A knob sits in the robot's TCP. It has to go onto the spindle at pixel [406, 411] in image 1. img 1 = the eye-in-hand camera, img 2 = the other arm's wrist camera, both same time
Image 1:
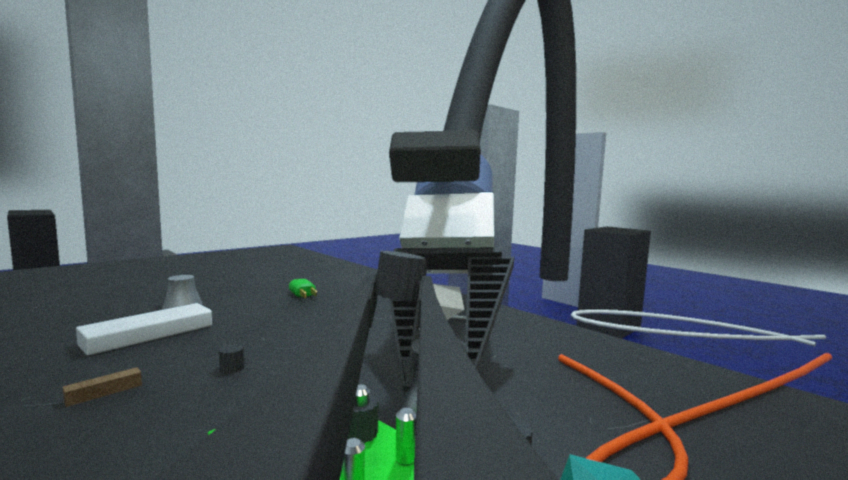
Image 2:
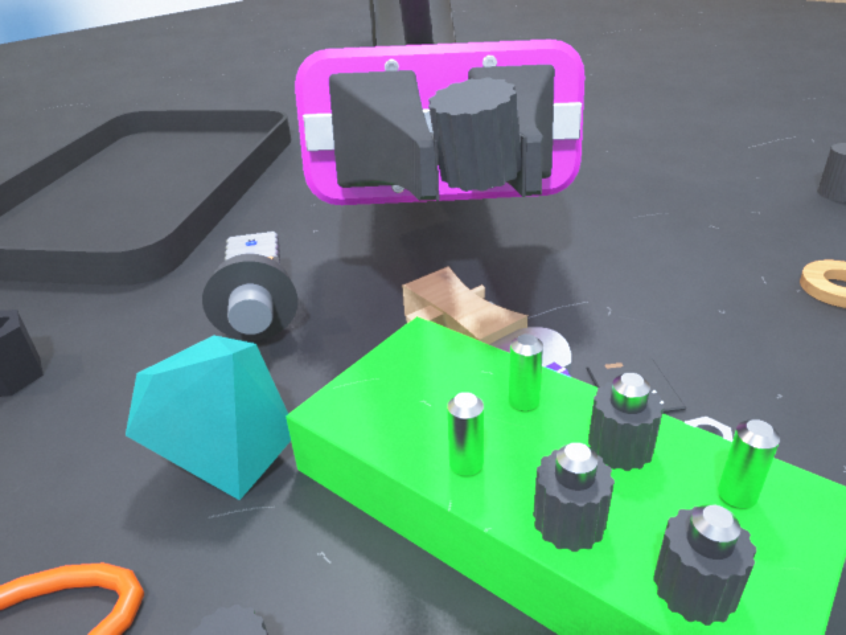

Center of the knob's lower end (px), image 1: (395, 295)
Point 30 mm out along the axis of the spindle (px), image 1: (408, 341)
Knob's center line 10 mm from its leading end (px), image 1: (400, 268)
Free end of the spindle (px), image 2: (465, 400)
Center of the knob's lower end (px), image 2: (481, 170)
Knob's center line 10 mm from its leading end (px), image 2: (475, 123)
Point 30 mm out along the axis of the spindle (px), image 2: (464, 290)
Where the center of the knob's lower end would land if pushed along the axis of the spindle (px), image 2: (480, 371)
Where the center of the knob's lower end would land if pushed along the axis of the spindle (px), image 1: (393, 425)
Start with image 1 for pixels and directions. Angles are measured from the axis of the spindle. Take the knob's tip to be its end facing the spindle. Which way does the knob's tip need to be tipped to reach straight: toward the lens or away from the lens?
Away from the lens, by 5°.
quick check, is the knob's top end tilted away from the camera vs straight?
yes
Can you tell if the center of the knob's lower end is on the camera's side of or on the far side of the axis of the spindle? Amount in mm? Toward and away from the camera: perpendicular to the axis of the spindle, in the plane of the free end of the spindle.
9.8 mm to the camera's side
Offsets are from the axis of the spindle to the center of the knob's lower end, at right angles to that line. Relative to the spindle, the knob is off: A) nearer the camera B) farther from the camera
A
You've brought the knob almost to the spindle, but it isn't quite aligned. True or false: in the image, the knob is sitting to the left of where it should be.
True
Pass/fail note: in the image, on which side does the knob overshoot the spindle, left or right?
Left
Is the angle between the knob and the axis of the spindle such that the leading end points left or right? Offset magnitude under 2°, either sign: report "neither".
Left
